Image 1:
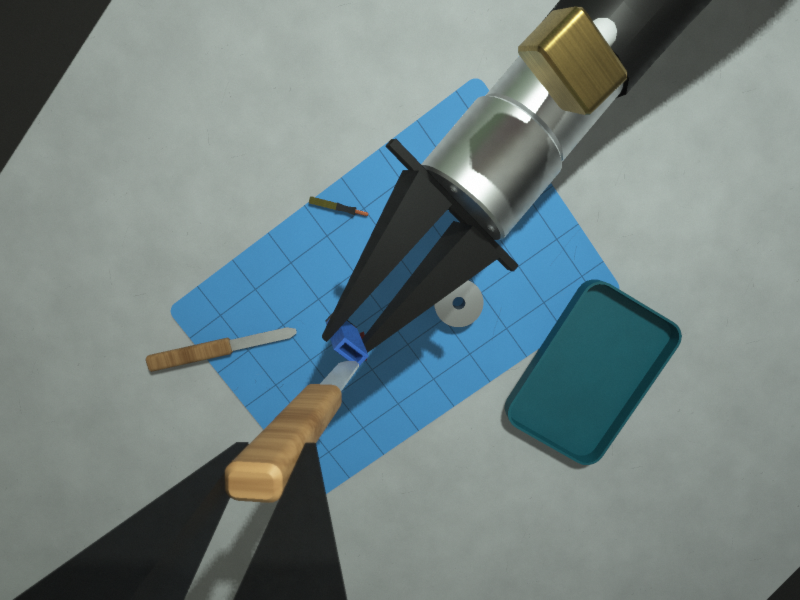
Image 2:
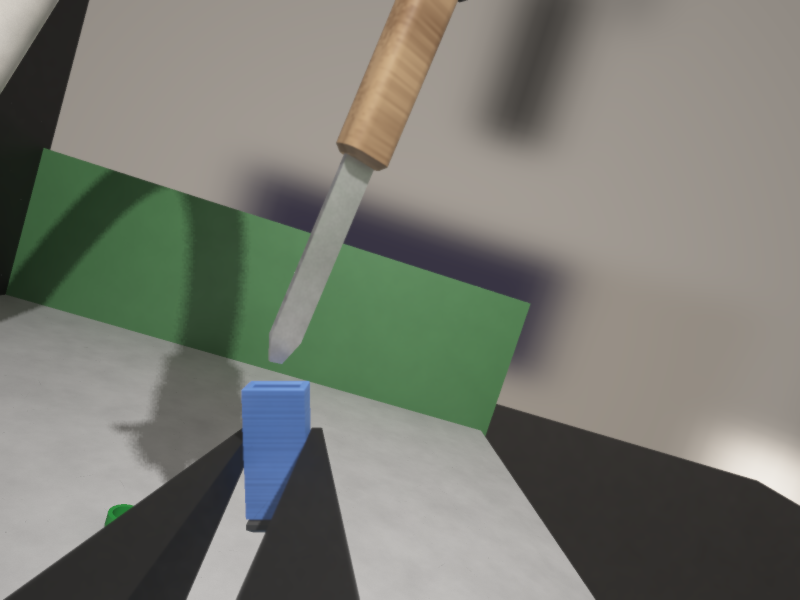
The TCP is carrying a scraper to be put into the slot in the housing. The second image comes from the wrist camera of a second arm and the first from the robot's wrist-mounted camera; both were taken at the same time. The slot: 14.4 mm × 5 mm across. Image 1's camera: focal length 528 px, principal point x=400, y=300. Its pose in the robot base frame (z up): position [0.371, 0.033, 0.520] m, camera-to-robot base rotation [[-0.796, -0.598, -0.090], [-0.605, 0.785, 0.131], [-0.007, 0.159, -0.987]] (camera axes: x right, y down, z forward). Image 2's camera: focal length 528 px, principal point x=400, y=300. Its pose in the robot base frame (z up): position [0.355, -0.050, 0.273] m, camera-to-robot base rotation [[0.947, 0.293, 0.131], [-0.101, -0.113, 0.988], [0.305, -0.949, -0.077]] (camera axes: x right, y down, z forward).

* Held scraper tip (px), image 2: x=275, y=362
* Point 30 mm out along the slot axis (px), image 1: x=360, y=377
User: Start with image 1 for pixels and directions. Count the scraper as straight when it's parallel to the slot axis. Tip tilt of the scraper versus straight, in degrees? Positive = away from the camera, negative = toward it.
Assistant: +19.0°
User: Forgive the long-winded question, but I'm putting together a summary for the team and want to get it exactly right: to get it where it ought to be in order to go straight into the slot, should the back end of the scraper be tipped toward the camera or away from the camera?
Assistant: Away
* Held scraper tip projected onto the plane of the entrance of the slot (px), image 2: x=275, y=382
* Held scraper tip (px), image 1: x=351, y=361
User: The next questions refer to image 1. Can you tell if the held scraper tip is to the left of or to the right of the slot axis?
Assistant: Left
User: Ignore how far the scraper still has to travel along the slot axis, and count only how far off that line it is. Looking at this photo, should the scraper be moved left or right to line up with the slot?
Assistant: It should be moved right.
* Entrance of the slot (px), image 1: x=351, y=353
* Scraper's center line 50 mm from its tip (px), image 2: x=337, y=215
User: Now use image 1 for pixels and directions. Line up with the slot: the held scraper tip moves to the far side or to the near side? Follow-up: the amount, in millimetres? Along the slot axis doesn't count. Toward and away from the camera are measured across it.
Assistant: Near side, 1.7 mm
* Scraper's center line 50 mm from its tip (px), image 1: x=332, y=385
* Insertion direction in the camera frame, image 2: [0.00, 0.99, 0.11]
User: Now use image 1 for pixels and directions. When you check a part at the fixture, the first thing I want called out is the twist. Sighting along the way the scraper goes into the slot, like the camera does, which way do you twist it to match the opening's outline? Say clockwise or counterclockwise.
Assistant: clockwise
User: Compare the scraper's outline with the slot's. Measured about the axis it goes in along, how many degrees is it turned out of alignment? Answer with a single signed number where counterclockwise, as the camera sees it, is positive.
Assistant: +42.3 degrees
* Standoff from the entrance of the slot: 6.6 mm
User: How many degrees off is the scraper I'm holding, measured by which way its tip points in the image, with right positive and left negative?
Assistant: 14.0°
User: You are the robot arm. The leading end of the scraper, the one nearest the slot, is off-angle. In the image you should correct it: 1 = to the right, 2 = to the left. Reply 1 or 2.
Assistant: 2
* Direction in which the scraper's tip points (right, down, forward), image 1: [0.09, -0.11, 0.99]
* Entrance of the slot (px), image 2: x=276, y=384
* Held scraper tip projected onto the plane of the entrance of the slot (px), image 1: x=349, y=356
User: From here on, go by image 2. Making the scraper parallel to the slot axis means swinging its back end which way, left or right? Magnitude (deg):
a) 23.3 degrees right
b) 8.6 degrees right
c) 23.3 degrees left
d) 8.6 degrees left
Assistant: c
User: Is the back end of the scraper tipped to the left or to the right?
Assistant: right
